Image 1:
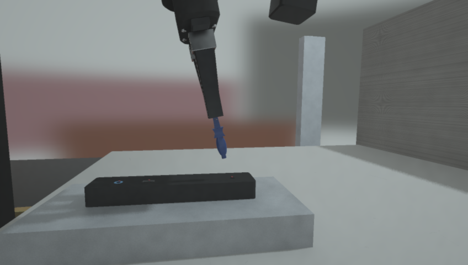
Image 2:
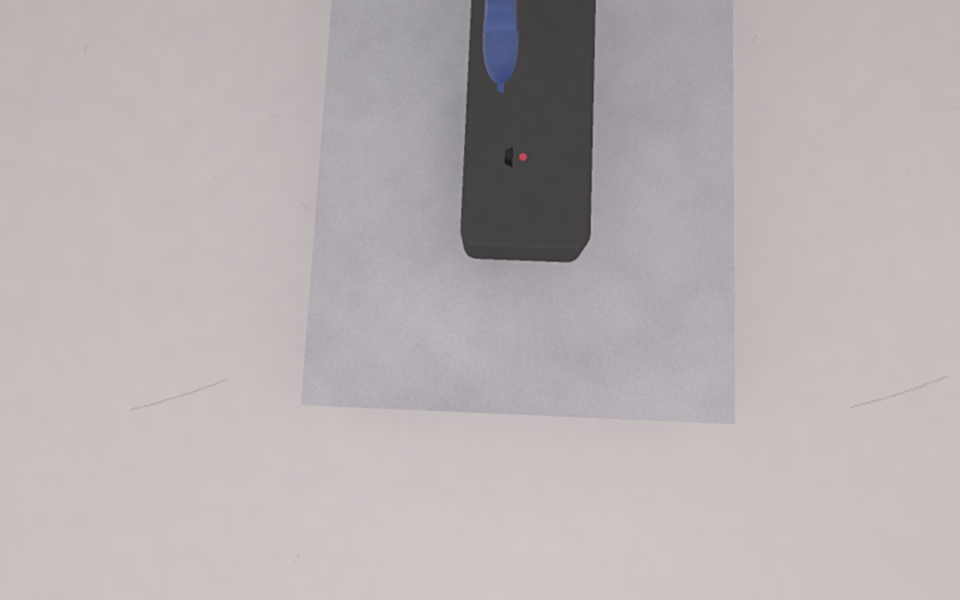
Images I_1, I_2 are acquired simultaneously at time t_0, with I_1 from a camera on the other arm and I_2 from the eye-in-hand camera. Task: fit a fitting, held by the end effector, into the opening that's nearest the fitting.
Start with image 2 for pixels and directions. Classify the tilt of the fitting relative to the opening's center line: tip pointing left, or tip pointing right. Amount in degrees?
1 degree right
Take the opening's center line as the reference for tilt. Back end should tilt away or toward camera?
toward
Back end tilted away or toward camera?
away
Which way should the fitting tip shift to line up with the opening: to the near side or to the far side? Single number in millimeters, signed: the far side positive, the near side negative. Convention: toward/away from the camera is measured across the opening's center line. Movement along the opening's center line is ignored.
-10
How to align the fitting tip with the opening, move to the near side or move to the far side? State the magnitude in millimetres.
10 mm to the near side
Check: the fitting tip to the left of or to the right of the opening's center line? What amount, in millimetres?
3 mm left
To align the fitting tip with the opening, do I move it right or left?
Right
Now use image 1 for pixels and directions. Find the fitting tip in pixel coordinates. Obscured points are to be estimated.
[224, 158]
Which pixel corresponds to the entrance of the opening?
[232, 178]
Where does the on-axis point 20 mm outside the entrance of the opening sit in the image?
[232, 160]
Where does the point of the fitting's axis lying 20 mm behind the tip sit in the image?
[220, 140]
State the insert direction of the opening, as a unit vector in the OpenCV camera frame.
[-0.01, 0.99, 0.11]
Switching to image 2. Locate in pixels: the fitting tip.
[500, 84]
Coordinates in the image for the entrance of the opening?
[508, 156]
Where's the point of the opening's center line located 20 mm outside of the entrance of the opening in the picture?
[510, 129]
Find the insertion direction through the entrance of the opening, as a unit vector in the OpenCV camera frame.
[0.02, 0.13, 0.99]
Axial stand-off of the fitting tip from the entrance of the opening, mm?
23 mm
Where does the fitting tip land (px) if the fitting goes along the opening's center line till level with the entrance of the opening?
[499, 122]
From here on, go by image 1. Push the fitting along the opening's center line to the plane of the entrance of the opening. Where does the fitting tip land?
[224, 179]
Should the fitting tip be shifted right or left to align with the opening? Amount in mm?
9 mm right
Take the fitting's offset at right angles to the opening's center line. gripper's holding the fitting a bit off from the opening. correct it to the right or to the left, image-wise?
to the right
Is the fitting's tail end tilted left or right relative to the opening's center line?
Left
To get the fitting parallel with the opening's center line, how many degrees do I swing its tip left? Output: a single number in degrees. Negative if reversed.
12
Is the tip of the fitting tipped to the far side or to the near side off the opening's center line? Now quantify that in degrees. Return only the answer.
3 degrees to the far side
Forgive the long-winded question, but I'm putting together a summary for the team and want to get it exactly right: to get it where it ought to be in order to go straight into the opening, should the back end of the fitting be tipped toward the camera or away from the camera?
Away
